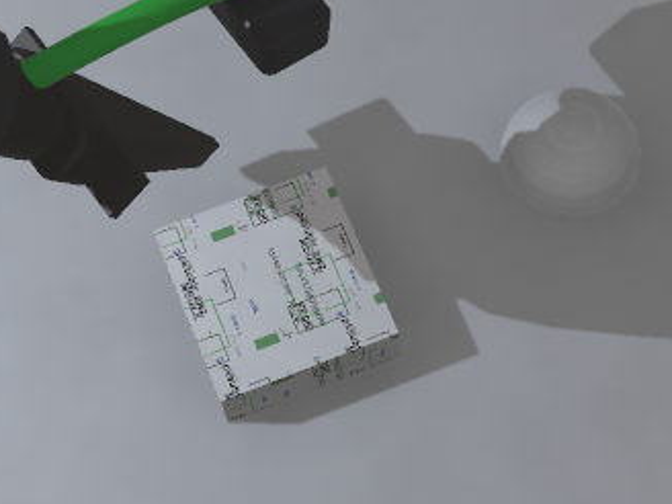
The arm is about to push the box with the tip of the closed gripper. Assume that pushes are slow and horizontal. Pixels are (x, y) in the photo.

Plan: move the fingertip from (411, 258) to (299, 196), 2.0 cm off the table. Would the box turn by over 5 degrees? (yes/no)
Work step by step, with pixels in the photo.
In the photo, it goes mostly left.
The center of mass is at (277, 293). Projected to the push's height, it's at (276, 289).
The push's line passes above the center of mass.
Pushing left, above the center of mass, turns it counterclockwise.
Answer: yes
